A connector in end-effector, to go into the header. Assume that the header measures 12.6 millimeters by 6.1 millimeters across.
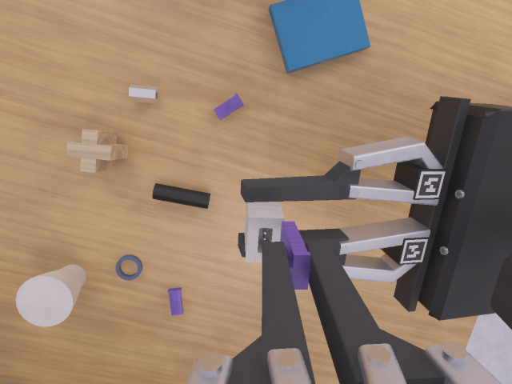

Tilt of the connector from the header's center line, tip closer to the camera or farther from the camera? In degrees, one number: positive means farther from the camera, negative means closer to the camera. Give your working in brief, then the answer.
Tip at (287, 234)
20 mm back along its center line: (296, 260)
If it were straight, that would be at (294, 259)
The difference has a component of 1.3 px farther from the camera
At about 2.43 px/mm, that's 1.3 / 2.43 = 0.5 mm
Its rear end leans asin(0.5 / 20) = 1° that way, so its tip points closer to the camera
Answer: -1

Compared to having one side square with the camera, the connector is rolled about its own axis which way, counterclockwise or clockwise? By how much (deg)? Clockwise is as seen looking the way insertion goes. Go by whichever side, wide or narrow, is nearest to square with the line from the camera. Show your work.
Across its tip, its midline runs from (280, 234) to (293, 234)
Square to the camera, that would run from (280, 236) to (293, 231)
So it's rolled about 22° clockwise
Answer: 22° clockwise

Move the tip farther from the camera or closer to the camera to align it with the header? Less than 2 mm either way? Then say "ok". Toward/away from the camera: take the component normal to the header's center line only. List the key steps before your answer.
Tip at (287, 234), header at (265, 240)
Gap along the axis ≈ 10.7 mm
Pushed straight in, it lands at (283, 223)
Its miss has a component of 13.0 px closer to the camera
Scale that way ≈ 2.02 px/mm
Offset = 13.0 / 2.02 = 6.4 mm
Answer: Farther
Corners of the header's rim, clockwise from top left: (259, 227), (272, 228), (270, 253), (257, 252)
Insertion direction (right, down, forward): [-0.06, -0.33, 0.94]
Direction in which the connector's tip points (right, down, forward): [-0.09, -0.35, 0.93]
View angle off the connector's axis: 30°
